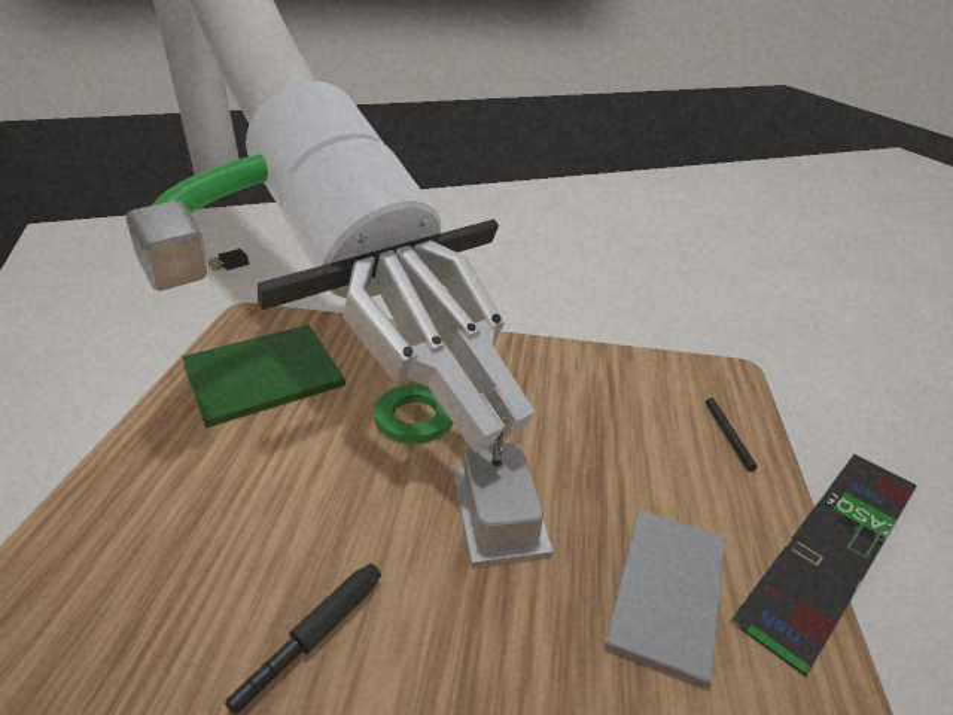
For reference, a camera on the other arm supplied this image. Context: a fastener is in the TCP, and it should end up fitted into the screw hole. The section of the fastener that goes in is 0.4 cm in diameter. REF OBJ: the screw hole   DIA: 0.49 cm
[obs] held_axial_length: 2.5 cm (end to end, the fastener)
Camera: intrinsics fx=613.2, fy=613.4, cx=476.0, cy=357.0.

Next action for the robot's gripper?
Swing the fastener's rear end 2.4° towards the camera, pivoting on its bottom. Then push it straight in.
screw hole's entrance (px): (497, 460)
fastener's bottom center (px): (496, 457)
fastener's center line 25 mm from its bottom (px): (500, 415)
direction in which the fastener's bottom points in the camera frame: [-0.04, 0.84, 0.55]
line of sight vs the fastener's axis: 47.7°
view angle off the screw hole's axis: 44.9°
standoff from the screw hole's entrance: 1.9 mm
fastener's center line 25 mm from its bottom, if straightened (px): (499, 416)
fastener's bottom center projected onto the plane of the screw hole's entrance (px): (496, 460)
